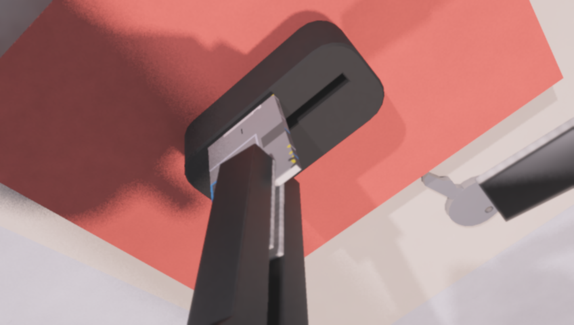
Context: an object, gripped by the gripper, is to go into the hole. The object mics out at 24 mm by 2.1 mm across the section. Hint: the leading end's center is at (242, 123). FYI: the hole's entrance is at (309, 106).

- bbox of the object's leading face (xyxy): [208, 93, 278, 151]
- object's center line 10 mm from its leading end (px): (246, 143)
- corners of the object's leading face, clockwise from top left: (208, 147), (273, 93), (278, 99), (213, 151)
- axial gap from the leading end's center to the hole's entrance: 1 mm
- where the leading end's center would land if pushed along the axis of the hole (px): (242, 121)
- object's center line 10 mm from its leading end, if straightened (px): (246, 143)
